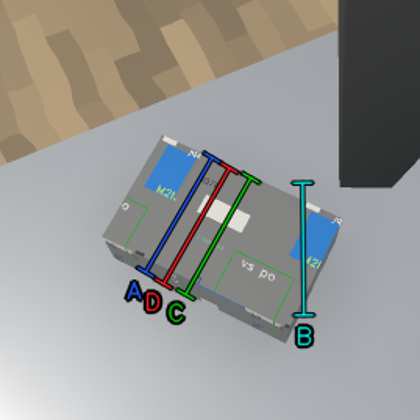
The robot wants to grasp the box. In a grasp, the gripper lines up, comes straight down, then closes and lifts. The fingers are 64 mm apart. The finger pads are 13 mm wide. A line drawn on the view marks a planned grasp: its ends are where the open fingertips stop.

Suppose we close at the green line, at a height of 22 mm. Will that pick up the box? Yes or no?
Yes
